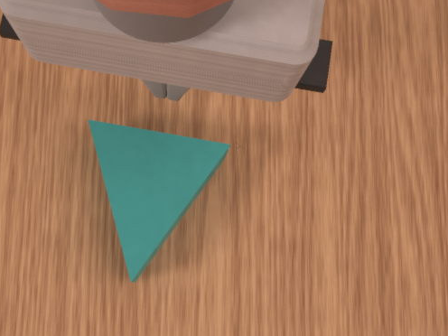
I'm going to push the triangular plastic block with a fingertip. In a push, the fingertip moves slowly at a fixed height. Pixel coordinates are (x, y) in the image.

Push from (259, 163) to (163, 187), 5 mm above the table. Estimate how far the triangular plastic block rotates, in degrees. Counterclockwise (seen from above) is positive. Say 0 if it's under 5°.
28
